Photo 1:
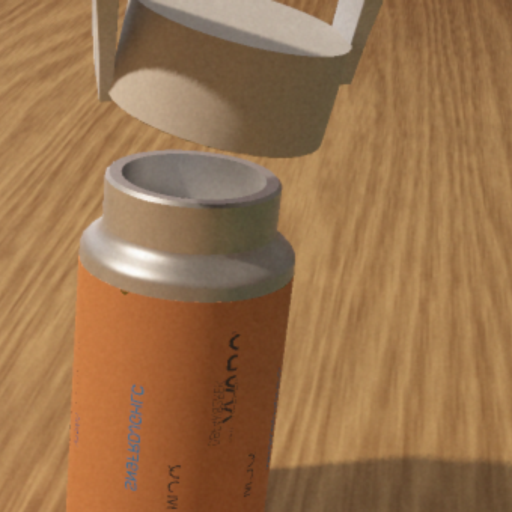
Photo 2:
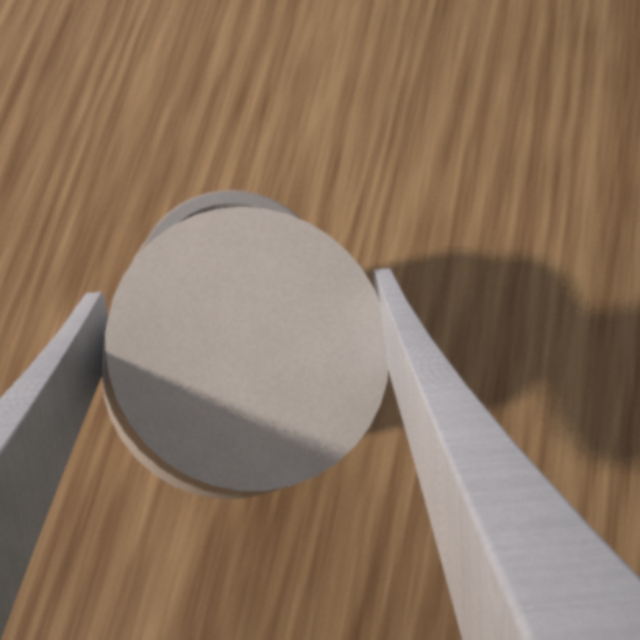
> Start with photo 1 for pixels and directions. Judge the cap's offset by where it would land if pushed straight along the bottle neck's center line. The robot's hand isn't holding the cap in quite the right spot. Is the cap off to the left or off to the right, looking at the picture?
It's off to the right.

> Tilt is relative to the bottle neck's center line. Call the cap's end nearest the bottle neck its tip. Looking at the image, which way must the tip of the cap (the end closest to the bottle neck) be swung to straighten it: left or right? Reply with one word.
right

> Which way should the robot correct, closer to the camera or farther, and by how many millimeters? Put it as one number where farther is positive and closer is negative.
+26.1 mm

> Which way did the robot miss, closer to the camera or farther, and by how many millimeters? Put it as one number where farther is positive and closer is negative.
-26.1 mm

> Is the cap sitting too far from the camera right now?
No
